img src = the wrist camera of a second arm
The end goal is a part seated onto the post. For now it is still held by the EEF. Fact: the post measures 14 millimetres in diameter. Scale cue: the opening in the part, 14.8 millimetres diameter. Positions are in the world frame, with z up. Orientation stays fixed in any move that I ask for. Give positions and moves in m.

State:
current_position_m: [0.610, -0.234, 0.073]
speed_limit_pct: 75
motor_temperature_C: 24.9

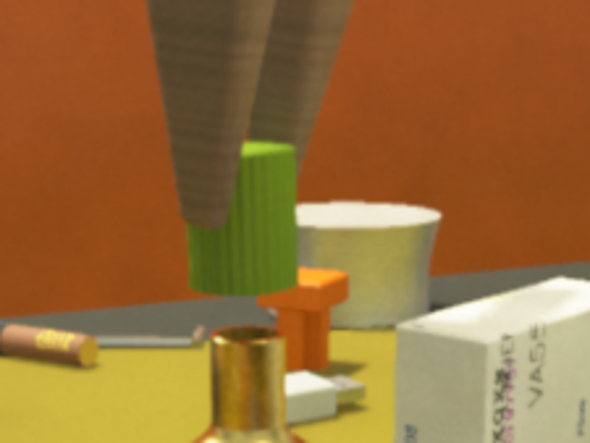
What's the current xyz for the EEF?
[0.610, -0.234, 0.073]
